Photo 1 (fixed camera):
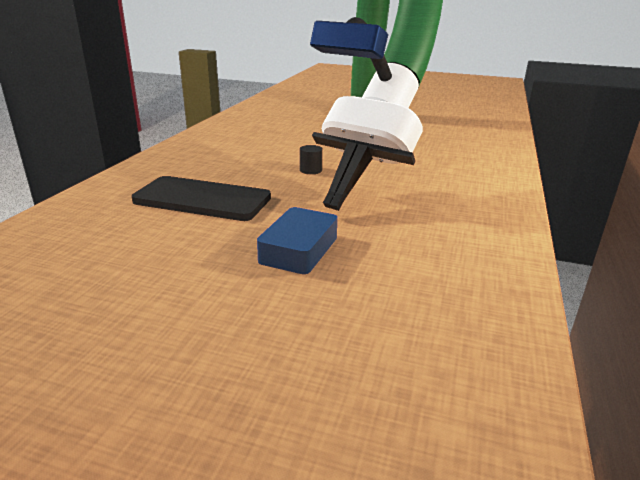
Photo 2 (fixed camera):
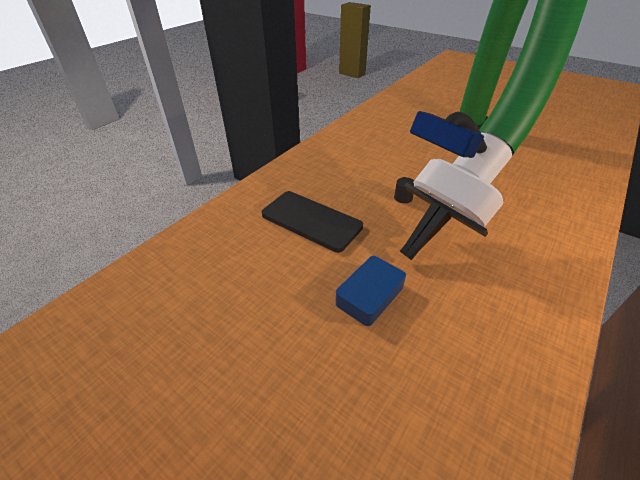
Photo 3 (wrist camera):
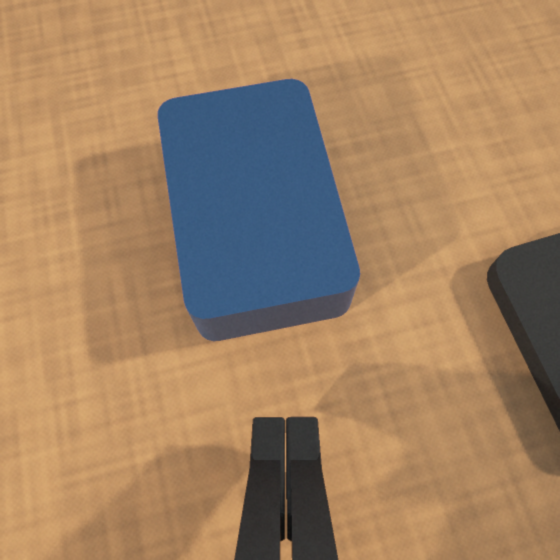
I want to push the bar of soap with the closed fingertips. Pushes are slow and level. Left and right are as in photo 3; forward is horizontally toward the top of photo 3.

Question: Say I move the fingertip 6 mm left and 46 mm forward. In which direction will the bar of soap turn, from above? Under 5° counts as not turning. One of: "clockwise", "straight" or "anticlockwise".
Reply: straight

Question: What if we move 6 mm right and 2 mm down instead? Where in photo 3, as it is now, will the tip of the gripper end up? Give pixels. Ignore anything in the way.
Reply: (307, 430)

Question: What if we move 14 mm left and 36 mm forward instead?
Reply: (237, 304)

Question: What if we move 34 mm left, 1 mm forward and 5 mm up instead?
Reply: (153, 423)

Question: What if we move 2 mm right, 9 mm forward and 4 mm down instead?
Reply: (291, 397)

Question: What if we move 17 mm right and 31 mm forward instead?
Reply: (344, 317)
